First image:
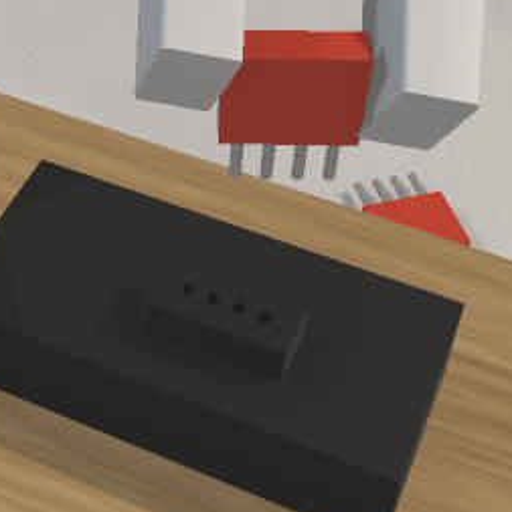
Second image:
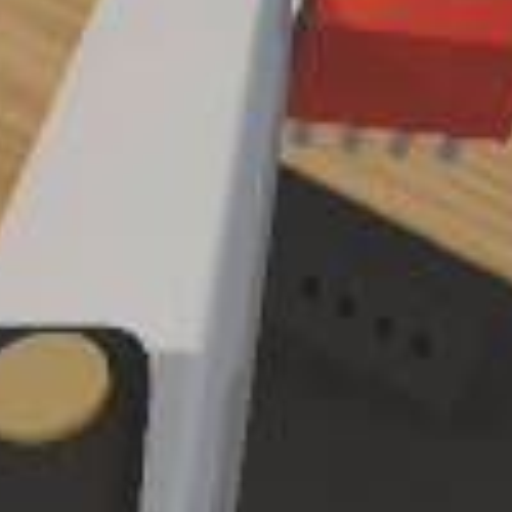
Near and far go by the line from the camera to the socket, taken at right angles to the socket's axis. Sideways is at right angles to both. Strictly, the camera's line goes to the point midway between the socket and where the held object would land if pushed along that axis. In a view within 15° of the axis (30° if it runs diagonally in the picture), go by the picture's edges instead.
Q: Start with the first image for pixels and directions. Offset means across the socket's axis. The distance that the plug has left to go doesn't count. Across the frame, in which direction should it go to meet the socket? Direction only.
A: left
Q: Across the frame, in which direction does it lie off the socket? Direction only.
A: right
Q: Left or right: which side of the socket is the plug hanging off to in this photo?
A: right
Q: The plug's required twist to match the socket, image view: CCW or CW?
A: CW
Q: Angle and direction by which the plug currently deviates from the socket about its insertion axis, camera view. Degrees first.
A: 24° counterclockwise
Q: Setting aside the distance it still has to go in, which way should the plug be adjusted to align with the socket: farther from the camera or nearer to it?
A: Farther
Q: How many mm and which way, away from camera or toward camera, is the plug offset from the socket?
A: 2 mm toward the camera.
